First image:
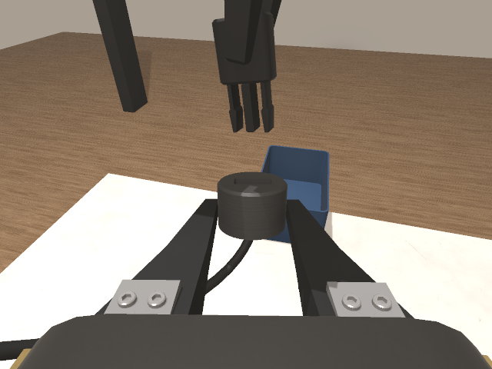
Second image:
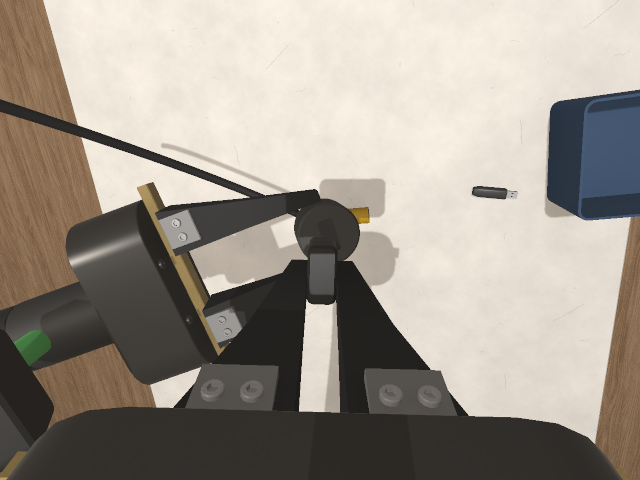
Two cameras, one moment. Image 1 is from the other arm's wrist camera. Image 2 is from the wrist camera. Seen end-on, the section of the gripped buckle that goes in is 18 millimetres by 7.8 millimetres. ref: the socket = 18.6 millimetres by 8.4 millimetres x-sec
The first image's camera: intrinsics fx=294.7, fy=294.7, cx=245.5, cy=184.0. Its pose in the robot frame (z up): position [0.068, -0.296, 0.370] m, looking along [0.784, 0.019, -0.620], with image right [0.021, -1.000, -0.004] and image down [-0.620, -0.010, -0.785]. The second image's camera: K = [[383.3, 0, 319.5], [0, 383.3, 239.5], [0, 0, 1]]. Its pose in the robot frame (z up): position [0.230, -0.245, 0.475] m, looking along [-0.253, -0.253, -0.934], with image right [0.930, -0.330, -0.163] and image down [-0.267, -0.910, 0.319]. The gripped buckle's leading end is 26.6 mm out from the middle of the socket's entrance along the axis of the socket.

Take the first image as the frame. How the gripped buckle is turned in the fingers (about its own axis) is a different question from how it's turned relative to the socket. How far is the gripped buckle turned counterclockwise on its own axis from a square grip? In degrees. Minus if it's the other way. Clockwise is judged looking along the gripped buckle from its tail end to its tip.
0

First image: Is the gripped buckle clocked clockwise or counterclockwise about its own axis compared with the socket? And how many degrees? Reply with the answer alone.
clockwise, 22 degrees

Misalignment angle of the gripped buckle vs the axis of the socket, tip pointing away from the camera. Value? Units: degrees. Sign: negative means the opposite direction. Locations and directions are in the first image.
7

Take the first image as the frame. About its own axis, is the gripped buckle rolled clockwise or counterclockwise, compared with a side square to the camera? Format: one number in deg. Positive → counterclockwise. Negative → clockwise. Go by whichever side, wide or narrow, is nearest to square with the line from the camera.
-23

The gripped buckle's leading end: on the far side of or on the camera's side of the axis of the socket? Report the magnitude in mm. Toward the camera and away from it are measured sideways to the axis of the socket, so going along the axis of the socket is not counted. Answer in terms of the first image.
camera's side, 8.7 mm

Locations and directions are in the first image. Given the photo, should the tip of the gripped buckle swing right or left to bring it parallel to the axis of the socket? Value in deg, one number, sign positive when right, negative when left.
-6

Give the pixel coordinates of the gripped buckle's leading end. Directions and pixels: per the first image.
(253, 129)

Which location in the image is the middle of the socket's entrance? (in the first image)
(253, 181)

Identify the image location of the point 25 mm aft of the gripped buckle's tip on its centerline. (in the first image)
(247, 68)

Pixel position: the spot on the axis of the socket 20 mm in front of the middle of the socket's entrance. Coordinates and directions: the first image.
(253, 140)

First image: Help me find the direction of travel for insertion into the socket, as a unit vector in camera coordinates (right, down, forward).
[0.00, 0.94, 0.34]

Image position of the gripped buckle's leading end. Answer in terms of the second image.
(321, 253)

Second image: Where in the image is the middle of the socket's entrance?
(329, 235)

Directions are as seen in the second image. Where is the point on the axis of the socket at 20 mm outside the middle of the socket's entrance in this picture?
(336, 244)

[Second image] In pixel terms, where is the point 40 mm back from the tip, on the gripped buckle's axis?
(321, 274)

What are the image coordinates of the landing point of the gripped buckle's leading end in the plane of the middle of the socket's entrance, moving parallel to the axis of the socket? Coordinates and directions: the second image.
(314, 241)

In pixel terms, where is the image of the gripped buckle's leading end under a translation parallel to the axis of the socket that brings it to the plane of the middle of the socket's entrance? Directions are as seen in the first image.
(252, 187)

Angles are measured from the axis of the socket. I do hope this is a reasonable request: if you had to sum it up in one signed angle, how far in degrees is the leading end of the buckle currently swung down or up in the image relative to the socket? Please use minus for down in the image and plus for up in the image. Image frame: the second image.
-4°

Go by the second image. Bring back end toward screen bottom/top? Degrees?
Toward screen bottom, 4°
